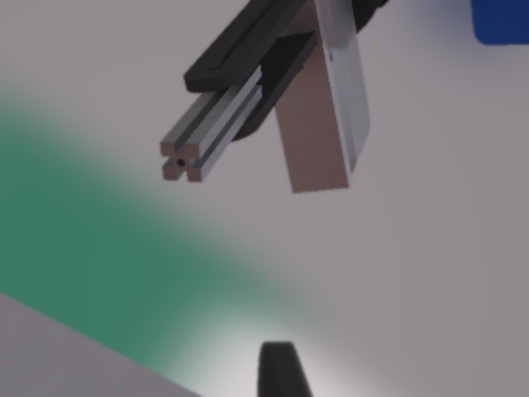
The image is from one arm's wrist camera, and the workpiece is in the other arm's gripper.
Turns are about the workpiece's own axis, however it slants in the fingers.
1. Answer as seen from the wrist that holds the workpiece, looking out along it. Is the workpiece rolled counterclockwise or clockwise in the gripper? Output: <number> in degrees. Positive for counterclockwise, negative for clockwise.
10.3
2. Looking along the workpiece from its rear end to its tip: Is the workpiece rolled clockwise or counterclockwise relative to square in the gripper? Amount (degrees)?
counterclockwise, 10.3°
